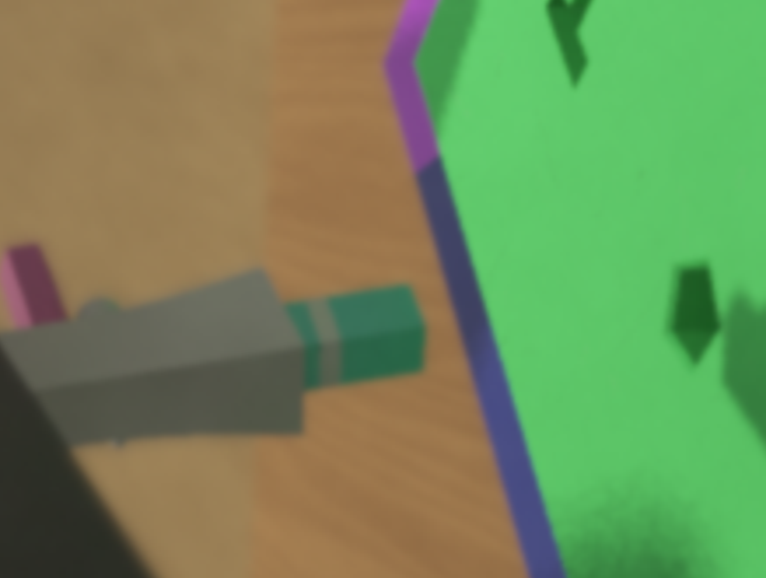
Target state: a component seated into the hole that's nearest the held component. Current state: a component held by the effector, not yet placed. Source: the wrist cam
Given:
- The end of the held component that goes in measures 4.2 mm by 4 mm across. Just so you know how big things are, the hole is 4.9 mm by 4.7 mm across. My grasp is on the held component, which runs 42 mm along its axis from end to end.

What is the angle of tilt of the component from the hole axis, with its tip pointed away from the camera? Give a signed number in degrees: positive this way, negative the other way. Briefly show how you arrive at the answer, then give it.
If it were straight, the component would be seen about 70° from end-on
It's seen about 74° from end-on
Its rear end leans 74 - 70 = 4° away from the camera, so its tip points toward the camera
Answer: -4
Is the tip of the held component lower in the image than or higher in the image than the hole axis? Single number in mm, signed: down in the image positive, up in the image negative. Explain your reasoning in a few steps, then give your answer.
Tip at (413, 327), hole at (691, 311)
Gap along the axis ≈ 12.3 mm
Pushed straight in, it lands at (670, 327)
Its miss has a component of 15.5 px down in the image
Scale that way ≈ 21.7 px/mm
Offset = 15.5 / 21.7 = 0.7 mm
Answer: 0.7
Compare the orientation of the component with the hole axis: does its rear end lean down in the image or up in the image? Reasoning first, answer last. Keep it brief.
Tip at (413, 327)
10 mm back along its center line: (200, 362)
If it were straight, that would be at (201, 328)
The difference has a component of 34.6 px down in the image
At about 21.75 px/mm, that's 34.6 / 21.75 = 1.6 mm
Its rear end leans asin(1.6 / 10) = 9° that way, so its tip points up in the image
Answer: down
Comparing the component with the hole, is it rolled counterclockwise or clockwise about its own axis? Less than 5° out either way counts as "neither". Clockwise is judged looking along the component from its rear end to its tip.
counterclockwise
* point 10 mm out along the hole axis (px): (478, 312)
